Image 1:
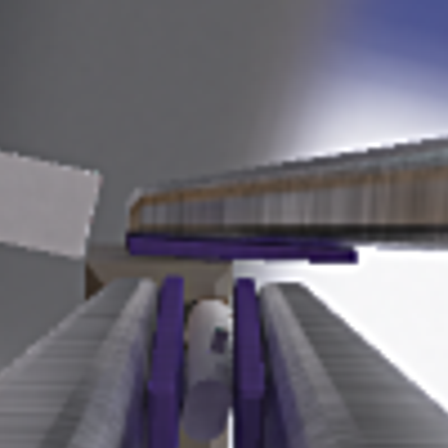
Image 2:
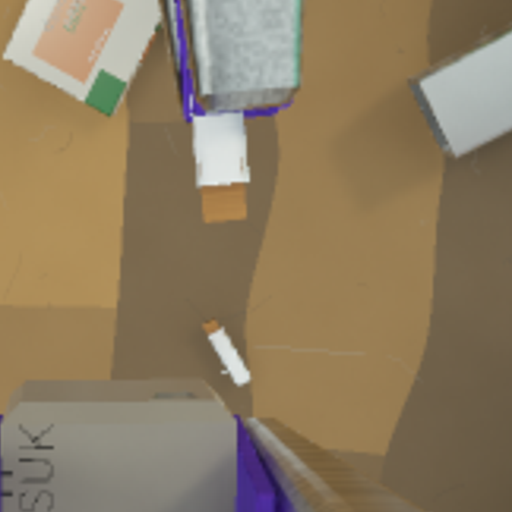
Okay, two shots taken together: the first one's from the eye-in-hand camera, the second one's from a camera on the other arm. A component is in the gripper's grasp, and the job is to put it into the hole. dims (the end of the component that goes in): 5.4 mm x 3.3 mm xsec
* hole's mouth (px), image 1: (185,322)
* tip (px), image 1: (208,315)
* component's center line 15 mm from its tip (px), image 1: (207,361)
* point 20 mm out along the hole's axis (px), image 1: (188,361)
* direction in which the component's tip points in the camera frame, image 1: [-0.01, -0.25, 0.97]
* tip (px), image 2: (226,220)
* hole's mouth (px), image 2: (174,394)
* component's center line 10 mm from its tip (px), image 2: (219,142)
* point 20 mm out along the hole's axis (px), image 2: (175,245)
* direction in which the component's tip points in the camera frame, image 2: [0.10, 0.99, 0.11]
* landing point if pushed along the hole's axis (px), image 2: (223,397)
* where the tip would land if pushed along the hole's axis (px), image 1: (203,275)
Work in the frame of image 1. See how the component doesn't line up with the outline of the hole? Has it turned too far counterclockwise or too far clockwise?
clockwise
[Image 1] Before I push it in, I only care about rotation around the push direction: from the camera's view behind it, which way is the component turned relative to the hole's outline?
Clockwise
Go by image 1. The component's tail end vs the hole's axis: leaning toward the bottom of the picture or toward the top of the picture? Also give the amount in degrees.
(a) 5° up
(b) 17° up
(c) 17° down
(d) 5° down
d
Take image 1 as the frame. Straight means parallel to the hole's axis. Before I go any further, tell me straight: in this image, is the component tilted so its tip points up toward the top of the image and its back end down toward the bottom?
Yes
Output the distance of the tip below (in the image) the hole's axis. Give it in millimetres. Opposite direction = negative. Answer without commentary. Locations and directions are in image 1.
-6.2
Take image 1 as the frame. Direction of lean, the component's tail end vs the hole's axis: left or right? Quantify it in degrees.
2° left
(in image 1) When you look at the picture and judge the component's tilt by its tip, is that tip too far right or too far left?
The tip is too far right.
